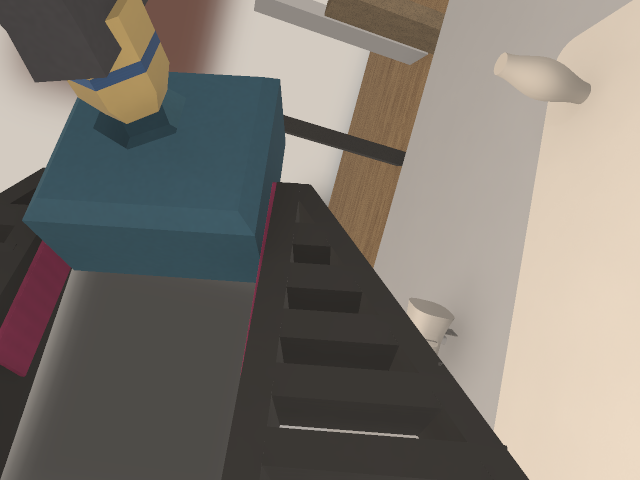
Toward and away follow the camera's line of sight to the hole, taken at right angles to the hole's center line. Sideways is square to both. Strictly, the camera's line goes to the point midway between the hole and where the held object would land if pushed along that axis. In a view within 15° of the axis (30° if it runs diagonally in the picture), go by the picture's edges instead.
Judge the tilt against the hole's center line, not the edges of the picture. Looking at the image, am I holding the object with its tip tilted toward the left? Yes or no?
No
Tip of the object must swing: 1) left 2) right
1
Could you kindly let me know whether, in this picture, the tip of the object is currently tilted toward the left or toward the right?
The tip is tilted toward the right.
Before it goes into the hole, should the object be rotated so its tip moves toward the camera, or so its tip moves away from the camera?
It should be rotated so its tip moves away from the camera.
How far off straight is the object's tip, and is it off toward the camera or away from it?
9°, toward the camera
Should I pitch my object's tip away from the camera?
Yes.
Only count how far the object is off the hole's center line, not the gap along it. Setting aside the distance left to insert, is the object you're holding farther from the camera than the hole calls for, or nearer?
Nearer
